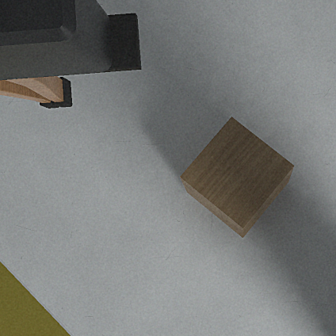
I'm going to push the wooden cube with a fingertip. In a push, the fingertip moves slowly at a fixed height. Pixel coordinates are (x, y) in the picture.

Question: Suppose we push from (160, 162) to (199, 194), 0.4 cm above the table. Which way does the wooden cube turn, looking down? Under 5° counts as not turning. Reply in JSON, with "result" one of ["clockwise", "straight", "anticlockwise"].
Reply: {"result": "anticlockwise"}
